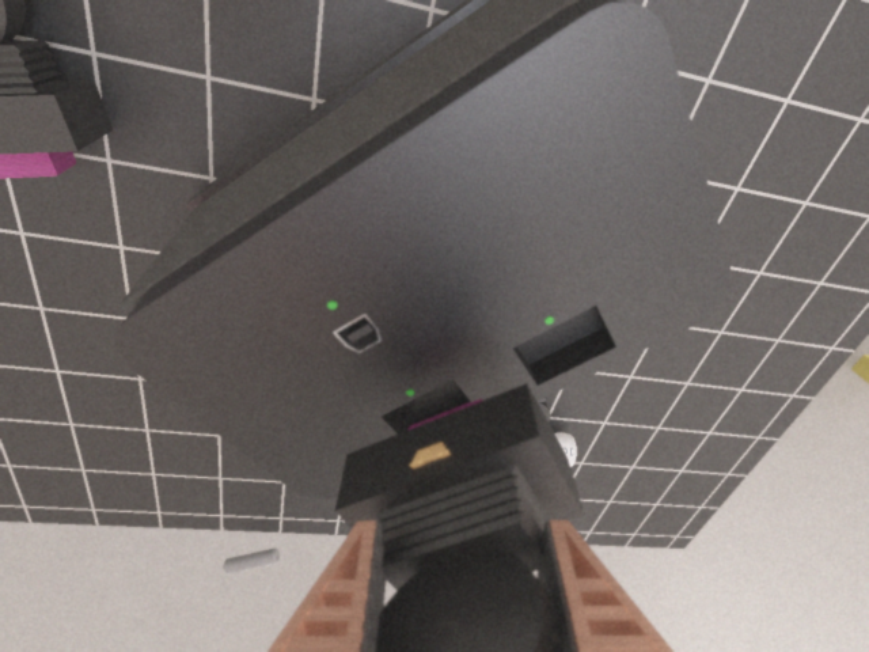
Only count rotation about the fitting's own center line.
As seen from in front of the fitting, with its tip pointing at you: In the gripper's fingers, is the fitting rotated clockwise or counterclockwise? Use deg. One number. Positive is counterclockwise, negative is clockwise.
-27
